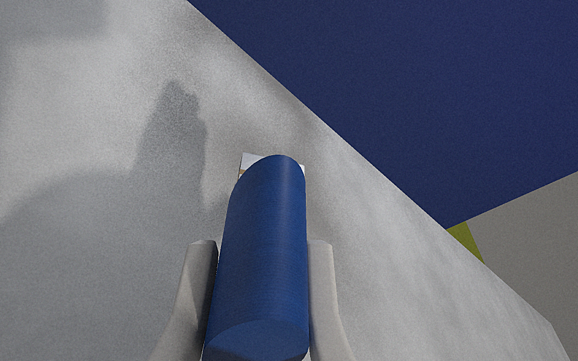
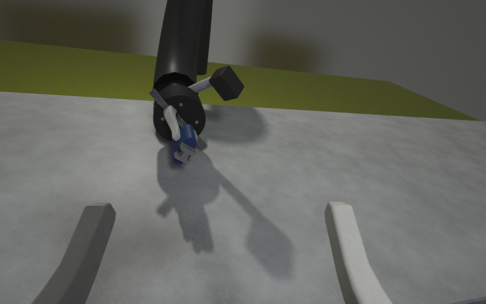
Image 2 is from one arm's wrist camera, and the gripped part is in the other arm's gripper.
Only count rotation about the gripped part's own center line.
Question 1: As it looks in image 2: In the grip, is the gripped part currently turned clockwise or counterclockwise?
counterclockwise
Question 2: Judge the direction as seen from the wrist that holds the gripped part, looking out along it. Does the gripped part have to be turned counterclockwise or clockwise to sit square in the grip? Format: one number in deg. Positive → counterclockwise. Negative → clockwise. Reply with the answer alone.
16
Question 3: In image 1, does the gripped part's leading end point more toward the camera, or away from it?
away
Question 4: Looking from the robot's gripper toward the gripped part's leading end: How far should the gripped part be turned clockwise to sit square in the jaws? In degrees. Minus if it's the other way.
-16
